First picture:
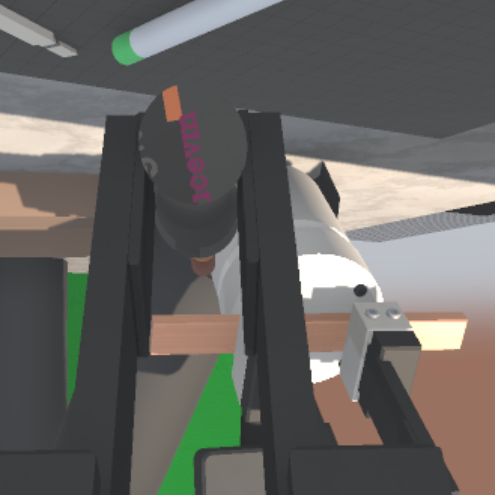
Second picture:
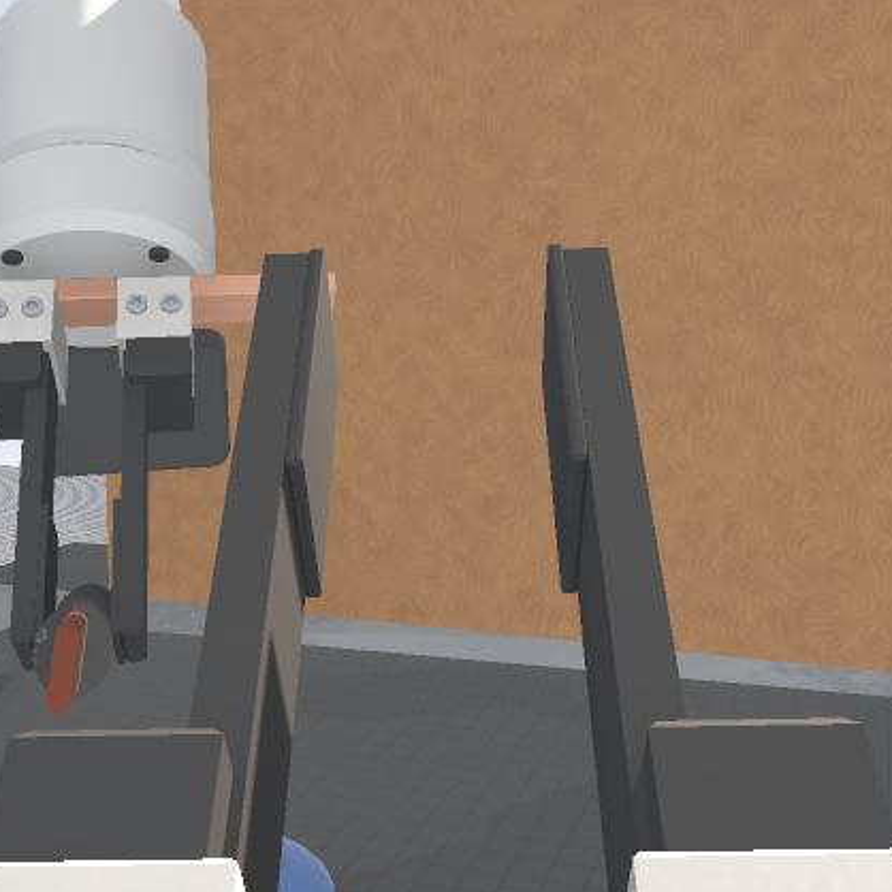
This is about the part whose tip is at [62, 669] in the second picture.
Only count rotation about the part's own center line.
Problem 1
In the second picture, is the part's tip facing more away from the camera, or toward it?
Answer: Toward
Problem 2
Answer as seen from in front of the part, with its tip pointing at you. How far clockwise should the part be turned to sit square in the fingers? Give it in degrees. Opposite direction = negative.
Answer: -9
